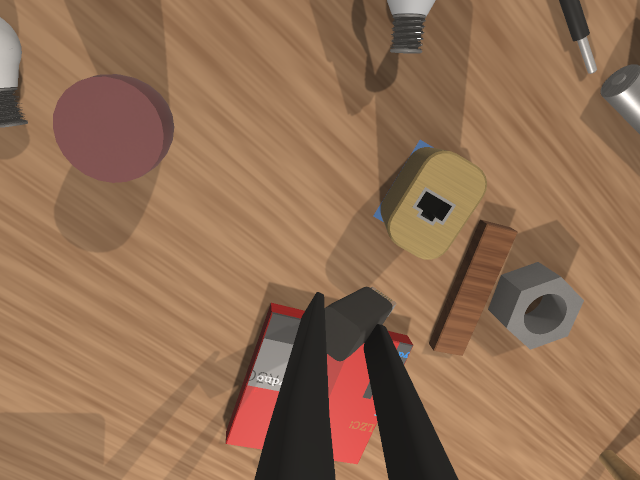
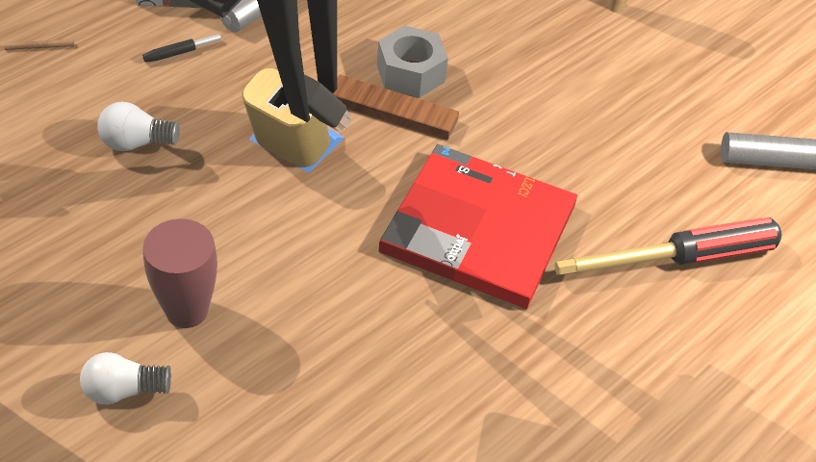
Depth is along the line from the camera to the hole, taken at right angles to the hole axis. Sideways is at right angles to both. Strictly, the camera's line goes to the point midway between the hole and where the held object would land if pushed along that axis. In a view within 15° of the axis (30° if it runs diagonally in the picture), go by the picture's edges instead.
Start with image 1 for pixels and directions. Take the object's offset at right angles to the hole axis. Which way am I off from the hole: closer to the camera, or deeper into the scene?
Deeper into the scene.

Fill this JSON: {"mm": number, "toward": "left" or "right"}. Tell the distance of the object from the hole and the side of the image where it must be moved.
{"mm": 35.5, "toward": "right"}

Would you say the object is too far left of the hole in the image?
Yes

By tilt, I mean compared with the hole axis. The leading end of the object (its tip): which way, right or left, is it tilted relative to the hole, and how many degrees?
Right, 11°

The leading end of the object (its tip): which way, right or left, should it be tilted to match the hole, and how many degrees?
Left, 11°

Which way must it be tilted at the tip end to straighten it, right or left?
left

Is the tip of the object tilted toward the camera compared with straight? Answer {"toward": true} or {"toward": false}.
{"toward": false}
